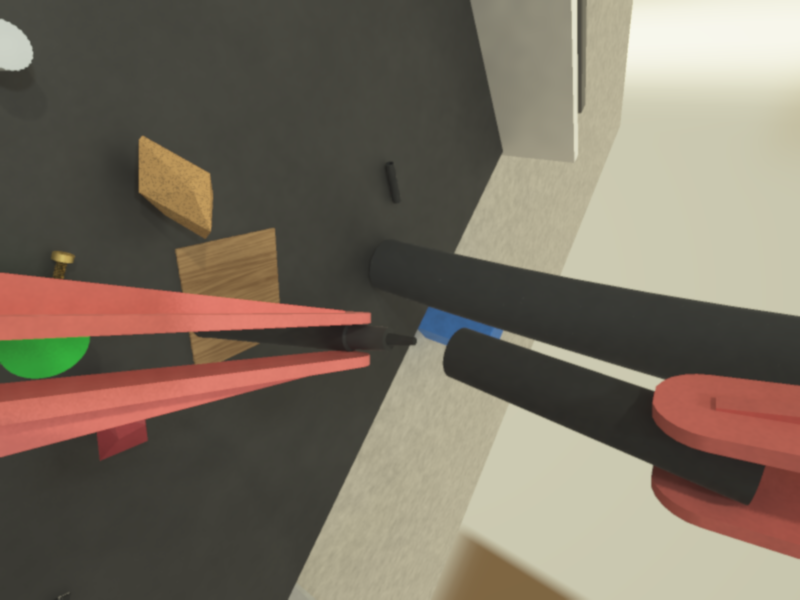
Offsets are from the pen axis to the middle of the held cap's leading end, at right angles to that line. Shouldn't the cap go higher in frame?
Yes
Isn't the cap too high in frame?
No
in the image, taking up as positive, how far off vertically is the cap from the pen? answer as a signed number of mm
-2 mm
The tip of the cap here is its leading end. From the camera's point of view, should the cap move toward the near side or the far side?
Toward the far side.
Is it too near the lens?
Yes
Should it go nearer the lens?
No
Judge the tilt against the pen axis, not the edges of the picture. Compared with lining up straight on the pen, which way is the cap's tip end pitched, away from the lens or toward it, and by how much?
Away from the lens, 5°
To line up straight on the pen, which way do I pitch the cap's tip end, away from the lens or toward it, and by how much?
Toward the lens, 5°
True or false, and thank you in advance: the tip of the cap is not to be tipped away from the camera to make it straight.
True
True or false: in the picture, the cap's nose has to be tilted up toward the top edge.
False
